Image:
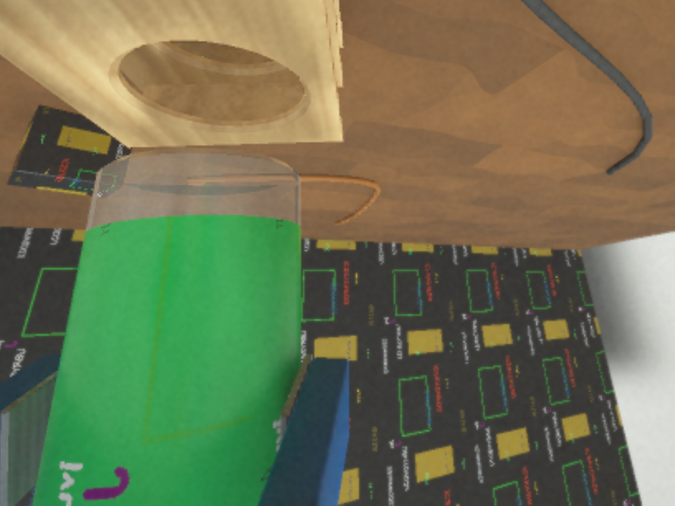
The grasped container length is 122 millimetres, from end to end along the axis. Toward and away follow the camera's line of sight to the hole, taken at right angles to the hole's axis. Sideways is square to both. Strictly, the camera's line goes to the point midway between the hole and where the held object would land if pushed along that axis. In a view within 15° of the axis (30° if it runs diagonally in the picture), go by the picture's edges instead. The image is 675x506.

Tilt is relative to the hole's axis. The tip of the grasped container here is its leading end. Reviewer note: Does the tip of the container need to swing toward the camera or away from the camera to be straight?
The tip needs to swing 1.9° away from the camera.
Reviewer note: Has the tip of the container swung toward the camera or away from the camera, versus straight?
The tip has swung 1.9° toward the camera.
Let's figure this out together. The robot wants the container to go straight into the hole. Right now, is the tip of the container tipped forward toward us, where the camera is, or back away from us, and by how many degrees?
Forward toward us, 1.9 degrees.
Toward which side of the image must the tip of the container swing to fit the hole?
Right
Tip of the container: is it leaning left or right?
Left.
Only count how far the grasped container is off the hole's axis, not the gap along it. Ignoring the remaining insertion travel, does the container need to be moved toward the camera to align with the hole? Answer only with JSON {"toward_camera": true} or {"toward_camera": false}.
{"toward_camera": false}
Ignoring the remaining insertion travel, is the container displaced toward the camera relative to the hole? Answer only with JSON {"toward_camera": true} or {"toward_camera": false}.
{"toward_camera": true}
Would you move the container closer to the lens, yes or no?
No
